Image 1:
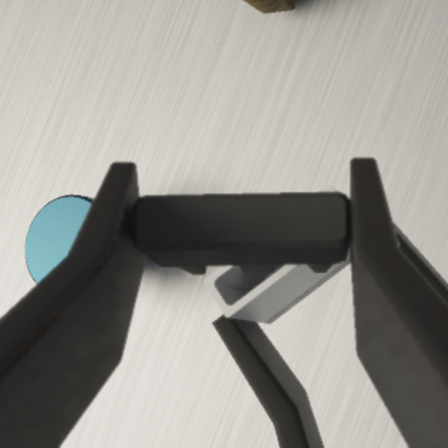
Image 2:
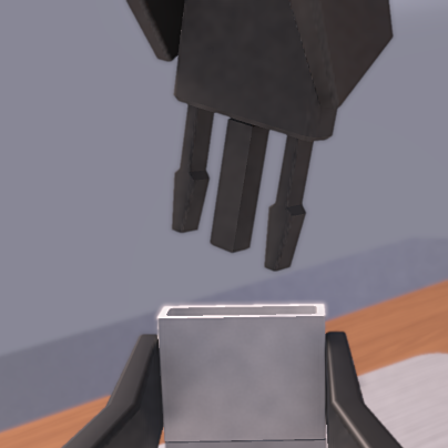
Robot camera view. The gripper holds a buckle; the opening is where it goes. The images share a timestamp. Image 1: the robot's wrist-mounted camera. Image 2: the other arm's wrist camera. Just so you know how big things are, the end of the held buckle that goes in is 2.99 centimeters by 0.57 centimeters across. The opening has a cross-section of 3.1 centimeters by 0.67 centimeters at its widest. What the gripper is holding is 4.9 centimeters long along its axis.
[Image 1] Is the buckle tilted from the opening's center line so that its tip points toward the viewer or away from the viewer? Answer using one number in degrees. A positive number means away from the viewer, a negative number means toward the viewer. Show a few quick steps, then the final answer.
Tip at (259, 259)
30 mm back along its center line: (249, 237)
If it were straight, that would be at (210, 241)
The difference has a component of 33.2 px toward the viewer
At about 5.53 px/mm, that's 33.2 / 5.53 = 6.0 mm
Its rear end leans asin(6.0 / 30) = 12° that way, so its tip points away from the viewer
So: 12

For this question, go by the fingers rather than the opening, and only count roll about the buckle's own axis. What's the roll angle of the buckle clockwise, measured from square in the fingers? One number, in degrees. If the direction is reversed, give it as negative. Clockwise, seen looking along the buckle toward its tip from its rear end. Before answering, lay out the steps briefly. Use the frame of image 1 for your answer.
Across its tip, its midline runs from (191, 260) to (327, 258)
Square in the fingers, that would run from (191, 260) to (327, 258)
So it's rolled about 0°
So: 0

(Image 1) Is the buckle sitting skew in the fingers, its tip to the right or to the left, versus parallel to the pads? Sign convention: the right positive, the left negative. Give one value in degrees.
0

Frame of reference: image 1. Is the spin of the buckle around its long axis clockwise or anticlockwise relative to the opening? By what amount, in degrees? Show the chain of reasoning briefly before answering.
Across its tip, its midline runs from (191, 260) to (327, 258)
Matched to the opening, that would run from (202, 299) to (315, 220)
So it's rolled about 34° clockwise
So: 34° clockwise

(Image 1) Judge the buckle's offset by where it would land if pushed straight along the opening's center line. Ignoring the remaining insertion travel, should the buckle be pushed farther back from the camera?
Yes.

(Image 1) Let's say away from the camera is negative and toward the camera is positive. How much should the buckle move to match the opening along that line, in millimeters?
-1.1 mm
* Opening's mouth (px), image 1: (278, 250)
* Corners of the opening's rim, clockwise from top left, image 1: (211, 282), (328, 193), (346, 218), (228, 308)
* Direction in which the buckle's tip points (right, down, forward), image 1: [0.00, 0.30, 0.95]
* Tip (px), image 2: (229, 247)
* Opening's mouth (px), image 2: (242, 310)
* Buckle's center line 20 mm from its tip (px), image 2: (245, 149)
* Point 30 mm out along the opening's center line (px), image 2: (237, 164)
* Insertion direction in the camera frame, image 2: [0.01, 0.97, 0.25]
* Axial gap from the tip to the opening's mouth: 13.8 mm
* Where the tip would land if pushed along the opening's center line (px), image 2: (232, 314)
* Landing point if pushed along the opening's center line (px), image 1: (277, 266)

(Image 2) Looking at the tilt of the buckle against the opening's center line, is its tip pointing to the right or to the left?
Left

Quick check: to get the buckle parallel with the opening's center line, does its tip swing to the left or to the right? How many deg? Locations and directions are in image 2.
10° right
